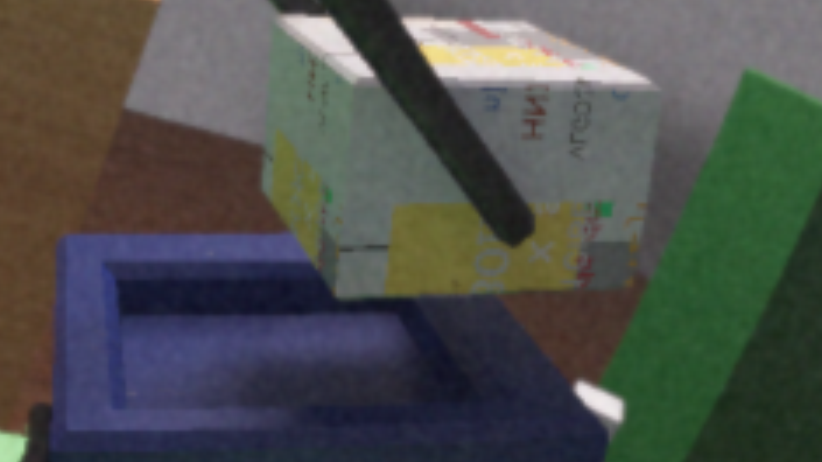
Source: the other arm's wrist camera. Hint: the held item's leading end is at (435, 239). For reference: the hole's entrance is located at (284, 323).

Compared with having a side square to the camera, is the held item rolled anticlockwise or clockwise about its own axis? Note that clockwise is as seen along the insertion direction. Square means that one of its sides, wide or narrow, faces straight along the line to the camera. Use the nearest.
anticlockwise
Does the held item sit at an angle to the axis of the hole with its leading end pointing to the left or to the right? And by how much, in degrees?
1 degree left
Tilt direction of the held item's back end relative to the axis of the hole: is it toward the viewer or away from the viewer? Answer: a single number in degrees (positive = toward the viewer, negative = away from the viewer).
+1
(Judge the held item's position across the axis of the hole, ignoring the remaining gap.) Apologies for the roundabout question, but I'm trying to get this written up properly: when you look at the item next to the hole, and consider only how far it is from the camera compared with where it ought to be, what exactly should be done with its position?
Move it closer to the camera
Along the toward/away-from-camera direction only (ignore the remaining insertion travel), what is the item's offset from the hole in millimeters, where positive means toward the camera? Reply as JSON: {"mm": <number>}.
{"mm": -7.5}
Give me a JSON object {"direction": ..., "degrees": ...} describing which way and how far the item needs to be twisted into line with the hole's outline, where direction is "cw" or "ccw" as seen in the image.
{"direction": "cw", "degrees": 4}
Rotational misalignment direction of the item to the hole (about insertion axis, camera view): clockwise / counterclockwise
counterclockwise
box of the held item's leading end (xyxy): [268, 193, 622, 299]
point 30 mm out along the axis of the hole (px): (298, 91)
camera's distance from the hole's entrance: 15.2 cm
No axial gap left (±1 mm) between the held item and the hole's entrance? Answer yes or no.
no
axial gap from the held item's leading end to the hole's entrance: 10.3 mm
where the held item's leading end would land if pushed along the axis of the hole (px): (427, 313)
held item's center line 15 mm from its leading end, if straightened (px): (445, 125)
